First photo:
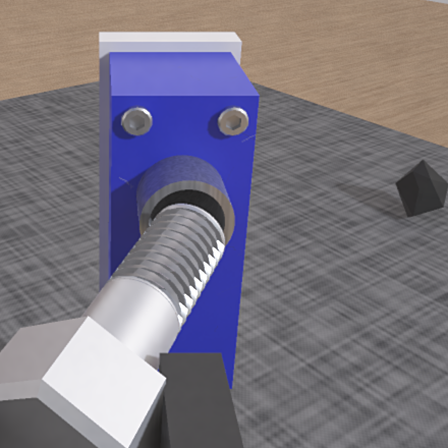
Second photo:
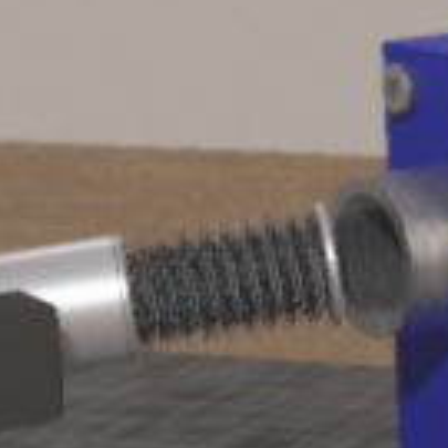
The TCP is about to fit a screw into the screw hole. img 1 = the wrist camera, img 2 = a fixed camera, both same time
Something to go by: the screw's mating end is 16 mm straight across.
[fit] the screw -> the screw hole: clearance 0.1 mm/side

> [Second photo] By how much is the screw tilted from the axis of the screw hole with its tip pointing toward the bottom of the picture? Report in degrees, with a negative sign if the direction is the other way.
-0.2

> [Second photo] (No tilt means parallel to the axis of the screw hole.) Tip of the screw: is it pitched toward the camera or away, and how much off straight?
Toward, 27.4°

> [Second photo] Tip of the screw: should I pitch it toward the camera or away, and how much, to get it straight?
Away, 27.4°
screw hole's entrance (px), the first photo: (187, 223)
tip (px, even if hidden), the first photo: (189, 235)
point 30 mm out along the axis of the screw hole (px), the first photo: (206, 306)
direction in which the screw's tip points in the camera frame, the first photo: [0.45, -0.46, 0.77]
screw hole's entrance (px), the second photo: (367, 258)
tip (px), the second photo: (334, 263)
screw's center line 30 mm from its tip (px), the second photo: (93, 303)
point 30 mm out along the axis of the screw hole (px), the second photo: (155, 292)
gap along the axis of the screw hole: 4.9 mm
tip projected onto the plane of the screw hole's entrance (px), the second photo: (367, 257)
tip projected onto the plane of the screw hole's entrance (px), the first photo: (187, 223)

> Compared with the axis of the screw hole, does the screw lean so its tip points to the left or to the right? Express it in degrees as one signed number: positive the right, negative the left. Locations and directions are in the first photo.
+27.4

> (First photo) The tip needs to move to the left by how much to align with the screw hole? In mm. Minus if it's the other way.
0.0
